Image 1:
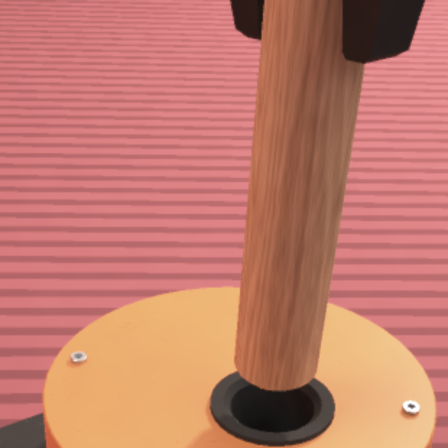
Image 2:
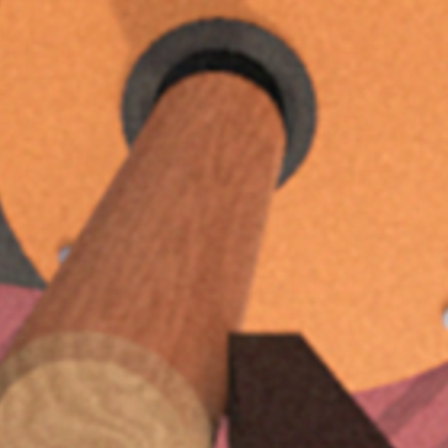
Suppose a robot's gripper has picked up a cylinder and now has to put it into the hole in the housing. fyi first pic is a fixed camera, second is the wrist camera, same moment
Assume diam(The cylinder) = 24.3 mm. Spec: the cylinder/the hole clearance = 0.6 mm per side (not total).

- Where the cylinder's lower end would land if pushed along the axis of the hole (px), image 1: (272, 401)
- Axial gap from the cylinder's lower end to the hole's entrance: 12.3 mm
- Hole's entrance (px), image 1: (272, 401)
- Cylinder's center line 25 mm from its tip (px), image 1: (283, 298)
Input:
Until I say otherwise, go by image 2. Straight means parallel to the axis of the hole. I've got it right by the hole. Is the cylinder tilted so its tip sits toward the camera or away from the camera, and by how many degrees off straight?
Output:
Tip away from the camera, 2.3°
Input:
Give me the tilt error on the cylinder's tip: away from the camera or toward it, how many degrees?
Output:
Away from the camera, 2.3°
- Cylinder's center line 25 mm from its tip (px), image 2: (200, 179)
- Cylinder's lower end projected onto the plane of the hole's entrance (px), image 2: (218, 116)
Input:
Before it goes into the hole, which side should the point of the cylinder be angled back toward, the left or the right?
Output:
It should be angled back toward the left.
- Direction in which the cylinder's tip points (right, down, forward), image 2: [0.15, -0.27, 0.95]
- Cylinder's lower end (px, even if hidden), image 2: (217, 136)
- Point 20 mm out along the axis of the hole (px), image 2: (216, 150)
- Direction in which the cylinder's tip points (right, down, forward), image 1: [-0.07, 0.77, 0.63]
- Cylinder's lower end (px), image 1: (275, 367)
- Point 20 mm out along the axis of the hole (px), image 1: (276, 345)
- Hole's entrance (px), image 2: (218, 115)
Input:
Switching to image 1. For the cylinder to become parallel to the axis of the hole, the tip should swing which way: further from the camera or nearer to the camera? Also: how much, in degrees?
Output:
5.5 degrees nearer
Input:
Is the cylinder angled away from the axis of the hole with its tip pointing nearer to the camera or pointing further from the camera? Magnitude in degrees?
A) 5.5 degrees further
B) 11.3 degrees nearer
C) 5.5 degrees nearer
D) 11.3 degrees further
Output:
A
